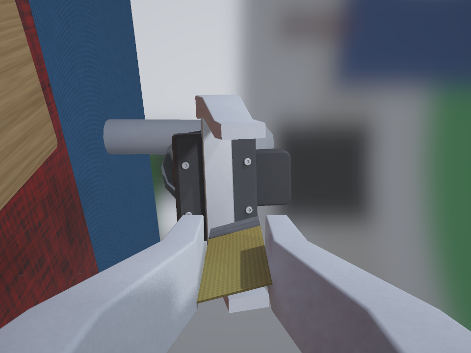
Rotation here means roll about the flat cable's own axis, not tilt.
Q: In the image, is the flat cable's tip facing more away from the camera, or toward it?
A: Away

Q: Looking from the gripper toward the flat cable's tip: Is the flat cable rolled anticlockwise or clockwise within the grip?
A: Anticlockwise
